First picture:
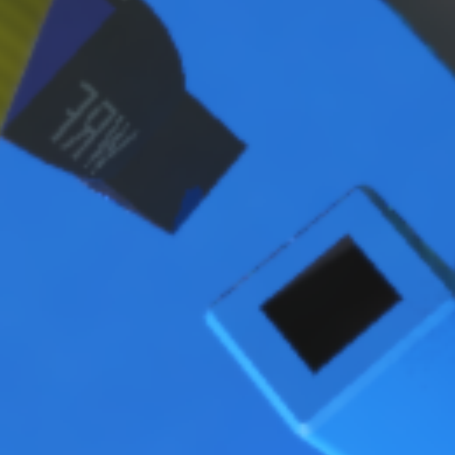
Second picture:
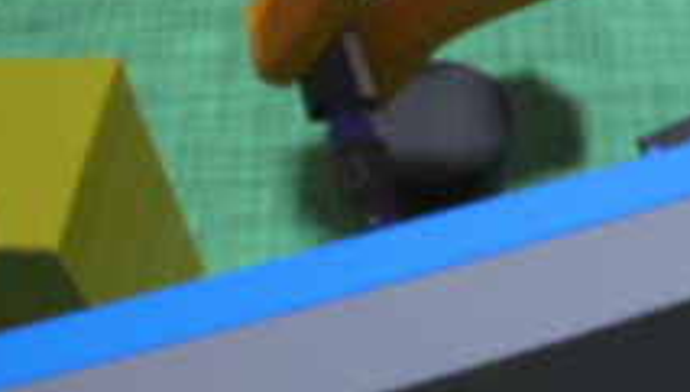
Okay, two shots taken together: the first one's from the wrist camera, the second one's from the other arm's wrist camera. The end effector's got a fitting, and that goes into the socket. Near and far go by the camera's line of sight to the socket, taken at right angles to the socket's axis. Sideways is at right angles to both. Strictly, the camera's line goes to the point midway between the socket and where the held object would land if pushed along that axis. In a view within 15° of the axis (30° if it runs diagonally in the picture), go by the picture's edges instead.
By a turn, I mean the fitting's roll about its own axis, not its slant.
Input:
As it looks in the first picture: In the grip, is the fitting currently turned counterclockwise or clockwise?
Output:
Clockwise
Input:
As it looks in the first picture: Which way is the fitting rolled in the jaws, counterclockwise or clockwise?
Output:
Clockwise
